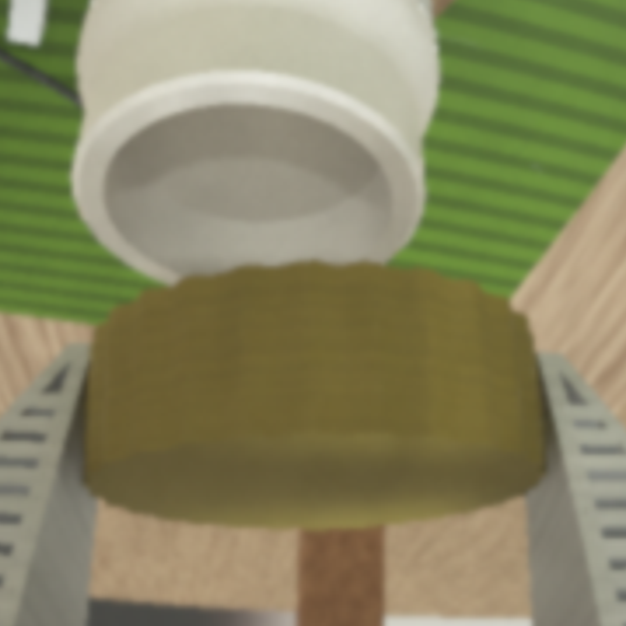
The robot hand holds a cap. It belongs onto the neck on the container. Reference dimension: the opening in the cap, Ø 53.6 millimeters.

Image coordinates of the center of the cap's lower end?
[312, 356]

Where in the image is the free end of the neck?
[246, 206]

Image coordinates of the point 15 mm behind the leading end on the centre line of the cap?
[314, 465]

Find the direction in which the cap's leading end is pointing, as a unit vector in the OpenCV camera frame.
[-0.02, -0.95, 0.32]

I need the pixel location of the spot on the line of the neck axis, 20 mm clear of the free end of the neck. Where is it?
[238, 320]

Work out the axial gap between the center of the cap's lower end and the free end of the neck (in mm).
24 mm

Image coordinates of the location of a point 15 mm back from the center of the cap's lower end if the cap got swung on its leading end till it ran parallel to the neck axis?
[309, 459]

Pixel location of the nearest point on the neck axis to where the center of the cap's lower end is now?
[236, 349]

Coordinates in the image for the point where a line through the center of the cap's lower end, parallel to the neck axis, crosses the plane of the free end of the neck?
[315, 215]

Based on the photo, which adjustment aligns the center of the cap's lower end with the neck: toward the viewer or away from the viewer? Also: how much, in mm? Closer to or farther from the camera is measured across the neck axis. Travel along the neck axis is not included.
toward, 1 mm

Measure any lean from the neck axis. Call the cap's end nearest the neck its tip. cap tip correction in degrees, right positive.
3

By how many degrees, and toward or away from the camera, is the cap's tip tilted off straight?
10 degrees, toward the camera.

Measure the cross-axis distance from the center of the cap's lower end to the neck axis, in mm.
10 mm
